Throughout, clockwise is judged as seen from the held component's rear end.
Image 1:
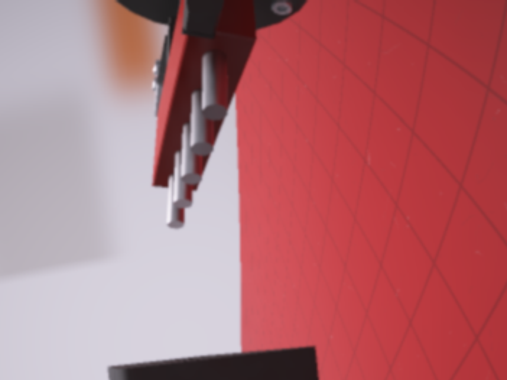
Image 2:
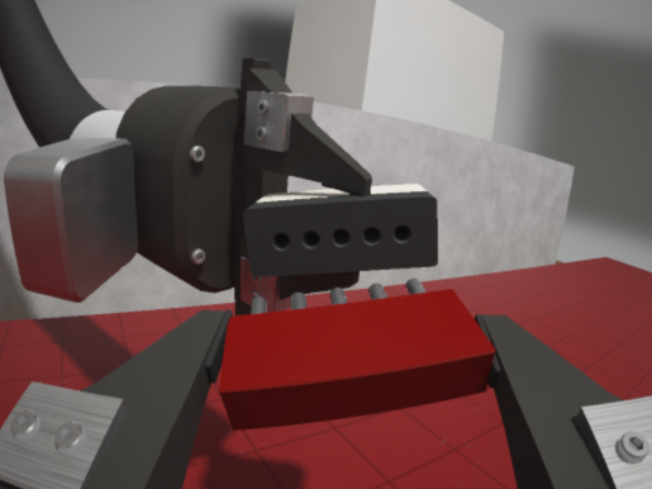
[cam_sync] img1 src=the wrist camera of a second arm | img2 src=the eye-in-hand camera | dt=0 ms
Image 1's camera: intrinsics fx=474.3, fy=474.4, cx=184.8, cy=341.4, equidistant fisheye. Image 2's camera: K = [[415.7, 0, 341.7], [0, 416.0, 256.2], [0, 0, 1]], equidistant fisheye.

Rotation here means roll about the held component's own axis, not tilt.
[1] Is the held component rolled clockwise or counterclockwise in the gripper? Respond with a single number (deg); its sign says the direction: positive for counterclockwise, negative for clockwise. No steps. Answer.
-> 3.4
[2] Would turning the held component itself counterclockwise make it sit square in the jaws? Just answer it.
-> no
